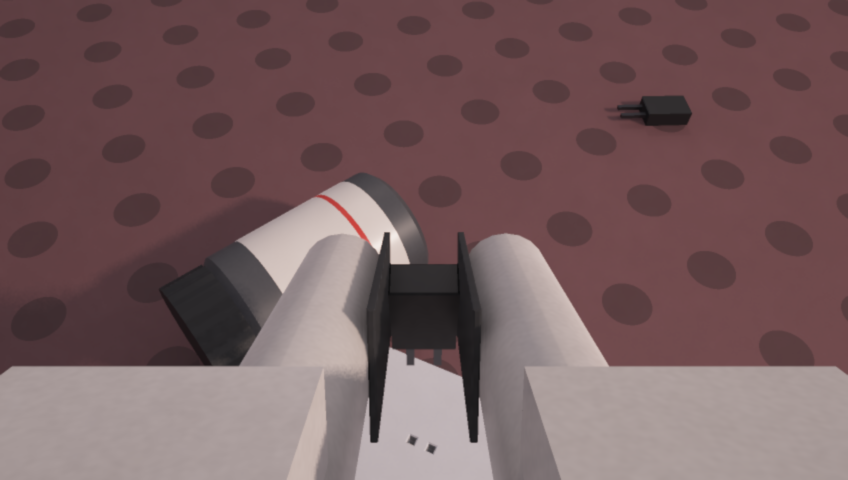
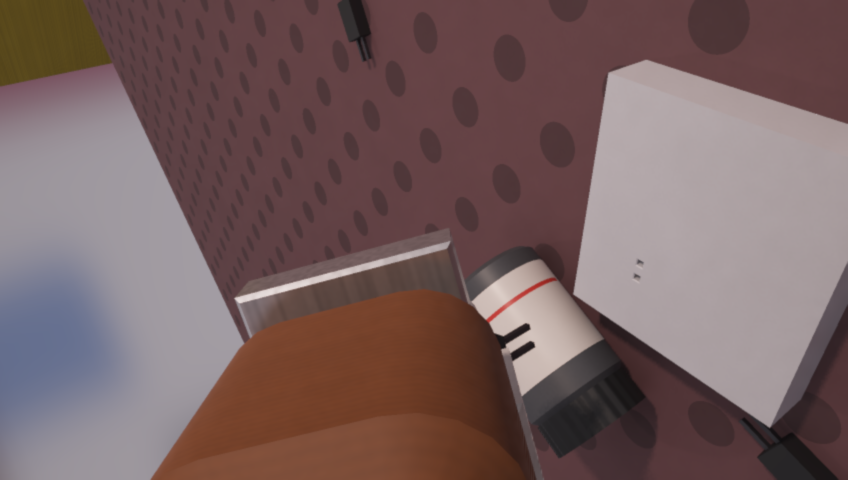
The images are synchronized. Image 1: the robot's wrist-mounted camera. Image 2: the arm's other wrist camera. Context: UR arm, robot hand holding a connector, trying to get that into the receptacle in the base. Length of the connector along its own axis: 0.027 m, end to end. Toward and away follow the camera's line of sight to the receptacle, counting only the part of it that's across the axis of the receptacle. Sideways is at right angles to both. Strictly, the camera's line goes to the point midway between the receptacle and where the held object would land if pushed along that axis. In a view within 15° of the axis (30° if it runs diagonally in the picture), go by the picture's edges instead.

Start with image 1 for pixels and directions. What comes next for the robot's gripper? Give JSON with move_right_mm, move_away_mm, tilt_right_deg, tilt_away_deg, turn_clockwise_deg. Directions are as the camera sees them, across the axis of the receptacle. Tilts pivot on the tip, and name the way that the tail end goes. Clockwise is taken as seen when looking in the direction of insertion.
{"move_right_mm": 0.1, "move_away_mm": 0.2, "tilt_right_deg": 1, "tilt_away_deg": 0, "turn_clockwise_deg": 24}
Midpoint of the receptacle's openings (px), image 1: (421, 444)
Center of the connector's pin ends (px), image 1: (423, 361)
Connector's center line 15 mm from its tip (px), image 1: (423, 319)
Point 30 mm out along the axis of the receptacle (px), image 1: (423, 389)
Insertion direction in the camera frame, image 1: [-0.02, 0.63, 0.78]
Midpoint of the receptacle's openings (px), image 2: (637, 271)
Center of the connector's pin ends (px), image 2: (530, 335)
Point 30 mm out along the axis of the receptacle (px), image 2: (564, 314)
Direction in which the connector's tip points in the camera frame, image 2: [0.80, -0.37, 0.47]
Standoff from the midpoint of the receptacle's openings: 42.6 mm
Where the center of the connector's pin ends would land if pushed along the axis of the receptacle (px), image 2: (638, 271)
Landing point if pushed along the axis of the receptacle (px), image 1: (421, 444)
